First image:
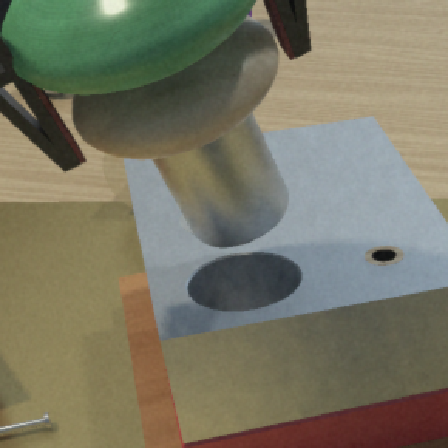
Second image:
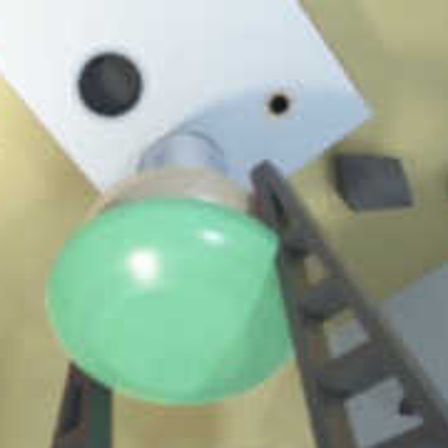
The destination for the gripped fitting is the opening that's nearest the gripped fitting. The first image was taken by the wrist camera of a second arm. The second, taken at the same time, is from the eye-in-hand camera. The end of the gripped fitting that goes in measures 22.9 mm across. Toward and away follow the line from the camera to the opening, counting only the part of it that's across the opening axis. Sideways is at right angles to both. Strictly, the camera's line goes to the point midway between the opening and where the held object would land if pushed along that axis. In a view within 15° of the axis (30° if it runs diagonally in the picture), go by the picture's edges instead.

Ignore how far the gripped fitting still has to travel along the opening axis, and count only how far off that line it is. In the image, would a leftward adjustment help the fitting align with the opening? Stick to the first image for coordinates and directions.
Yes

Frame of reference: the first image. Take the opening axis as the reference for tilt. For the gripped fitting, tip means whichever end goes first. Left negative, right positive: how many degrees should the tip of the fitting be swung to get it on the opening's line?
-15°

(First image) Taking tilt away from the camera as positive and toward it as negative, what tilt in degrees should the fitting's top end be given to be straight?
+8°

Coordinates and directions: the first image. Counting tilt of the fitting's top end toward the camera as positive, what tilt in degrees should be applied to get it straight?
-8°

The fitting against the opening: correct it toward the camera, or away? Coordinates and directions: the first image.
toward the camera

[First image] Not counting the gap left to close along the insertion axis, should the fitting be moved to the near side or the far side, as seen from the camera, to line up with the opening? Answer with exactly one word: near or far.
near
